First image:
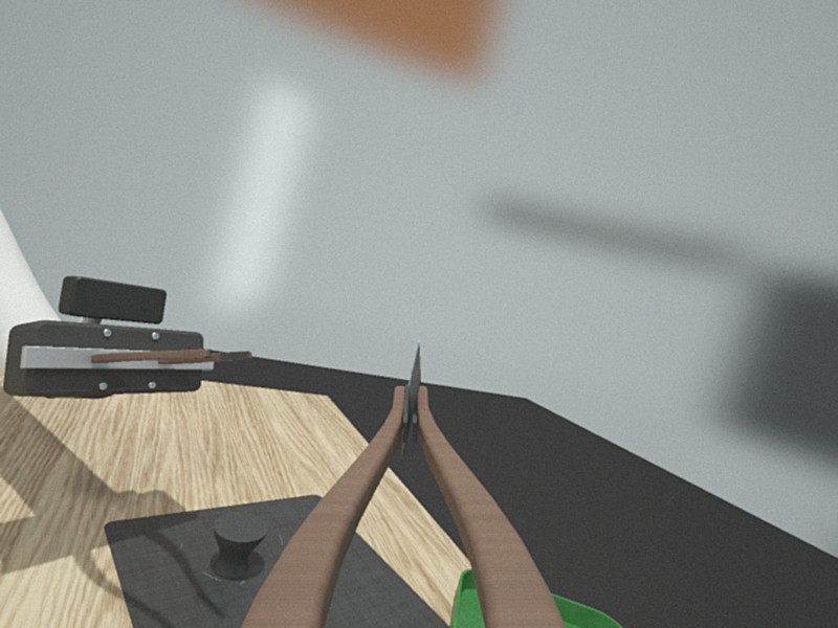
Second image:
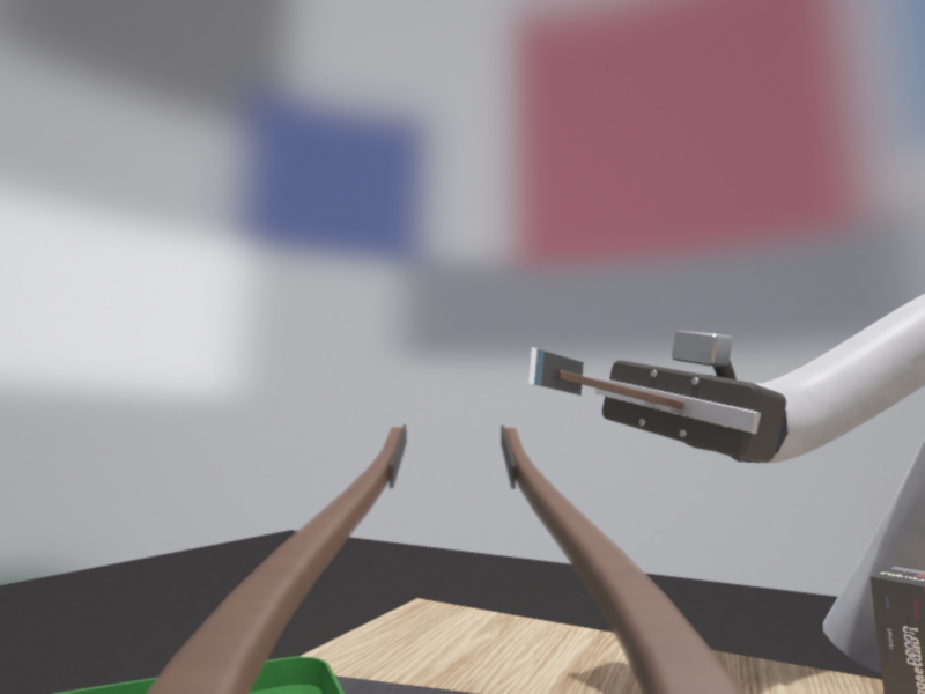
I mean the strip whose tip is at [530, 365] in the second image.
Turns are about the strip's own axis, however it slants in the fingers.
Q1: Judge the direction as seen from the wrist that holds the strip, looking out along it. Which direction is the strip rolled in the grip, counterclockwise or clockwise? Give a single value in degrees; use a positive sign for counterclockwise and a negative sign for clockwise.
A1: -12
